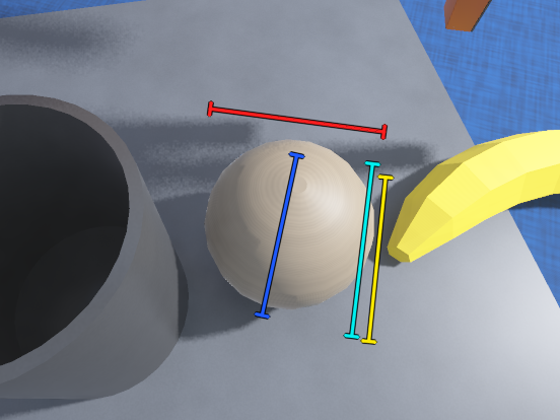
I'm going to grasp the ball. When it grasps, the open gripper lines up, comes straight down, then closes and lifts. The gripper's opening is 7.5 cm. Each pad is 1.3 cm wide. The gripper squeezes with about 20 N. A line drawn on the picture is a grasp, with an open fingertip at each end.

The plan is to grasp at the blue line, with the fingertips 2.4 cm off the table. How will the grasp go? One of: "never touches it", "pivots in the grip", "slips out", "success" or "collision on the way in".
success
